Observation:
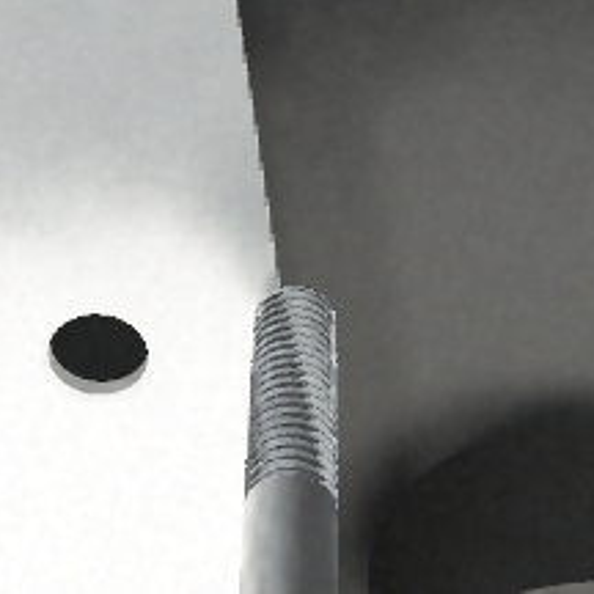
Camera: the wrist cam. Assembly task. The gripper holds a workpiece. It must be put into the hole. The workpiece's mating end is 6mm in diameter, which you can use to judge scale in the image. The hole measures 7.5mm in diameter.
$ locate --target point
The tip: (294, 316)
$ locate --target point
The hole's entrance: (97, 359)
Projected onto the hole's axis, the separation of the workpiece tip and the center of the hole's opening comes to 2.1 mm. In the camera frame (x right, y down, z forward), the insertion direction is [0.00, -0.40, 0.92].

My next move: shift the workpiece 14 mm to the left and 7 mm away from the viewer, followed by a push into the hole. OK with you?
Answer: Yes. It's already straight, so go ahead.
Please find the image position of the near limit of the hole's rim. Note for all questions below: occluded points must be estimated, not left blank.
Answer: (99, 318)
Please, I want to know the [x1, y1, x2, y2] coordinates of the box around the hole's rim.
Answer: [46, 317, 148, 399]
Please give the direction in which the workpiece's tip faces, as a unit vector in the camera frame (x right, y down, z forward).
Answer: [0.02, -0.40, 0.92]
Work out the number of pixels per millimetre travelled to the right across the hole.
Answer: 13.6
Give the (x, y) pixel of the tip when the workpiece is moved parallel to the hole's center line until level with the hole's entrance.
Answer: (294, 298)
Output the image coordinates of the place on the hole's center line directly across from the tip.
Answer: (94, 378)
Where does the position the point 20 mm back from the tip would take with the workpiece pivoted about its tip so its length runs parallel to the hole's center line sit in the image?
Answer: (296, 529)
